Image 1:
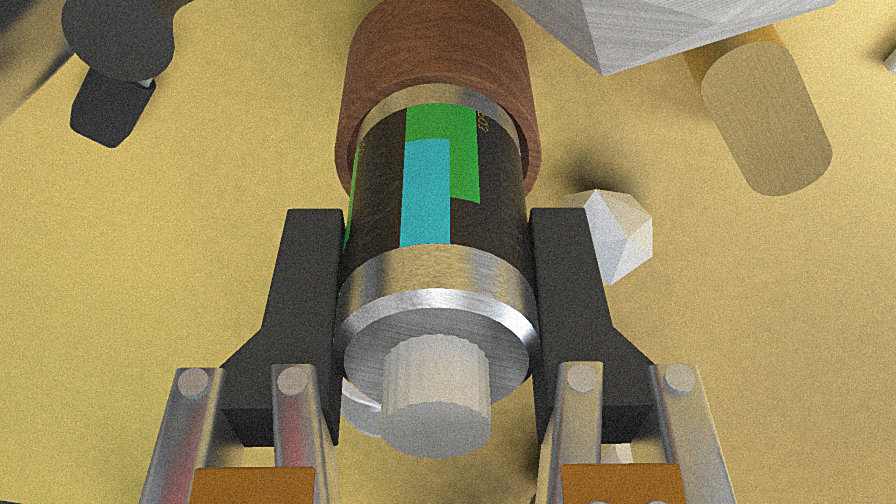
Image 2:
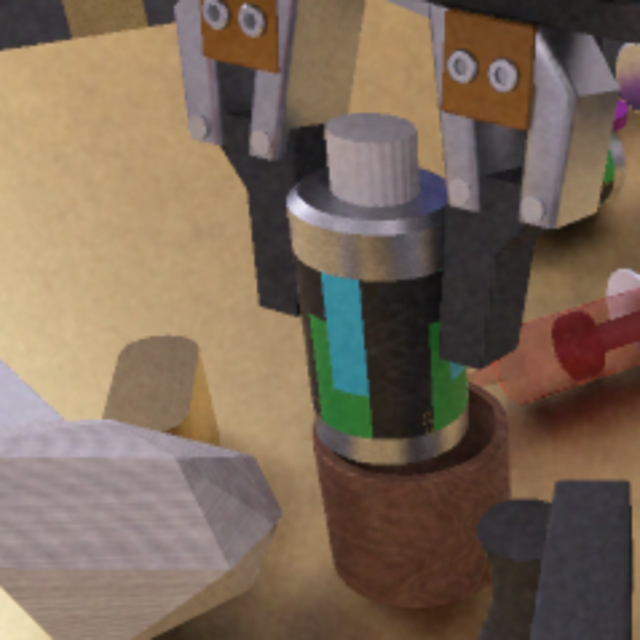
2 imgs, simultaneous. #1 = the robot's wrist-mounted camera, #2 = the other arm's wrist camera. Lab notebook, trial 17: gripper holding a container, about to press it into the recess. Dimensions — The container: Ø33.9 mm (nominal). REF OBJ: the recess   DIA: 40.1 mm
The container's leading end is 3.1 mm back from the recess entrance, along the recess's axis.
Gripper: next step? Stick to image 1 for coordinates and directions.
Tilt the container's back end 2.2° nearer to the camera, pivoting on its leading end. Shift the container 7 mm further from the camera. Then push it straight in.
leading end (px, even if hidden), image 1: (438, 145)
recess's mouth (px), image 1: (438, 163)
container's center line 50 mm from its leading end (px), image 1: (436, 336)
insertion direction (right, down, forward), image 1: [-0.01, -0.70, 0.71]
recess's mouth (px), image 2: (411, 423)
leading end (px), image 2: (393, 428)
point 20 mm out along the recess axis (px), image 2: (404, 349)
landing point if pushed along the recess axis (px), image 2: (394, 439)
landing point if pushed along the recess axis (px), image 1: (437, 136)
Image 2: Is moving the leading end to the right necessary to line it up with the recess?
yes
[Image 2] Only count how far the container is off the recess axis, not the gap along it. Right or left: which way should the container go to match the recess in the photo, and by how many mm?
Right, 4 mm
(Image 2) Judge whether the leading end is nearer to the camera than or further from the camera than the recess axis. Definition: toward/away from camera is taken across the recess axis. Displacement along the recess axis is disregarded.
nearer
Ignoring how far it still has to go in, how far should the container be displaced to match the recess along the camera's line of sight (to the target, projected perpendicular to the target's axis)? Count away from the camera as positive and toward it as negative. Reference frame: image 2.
+6 mm
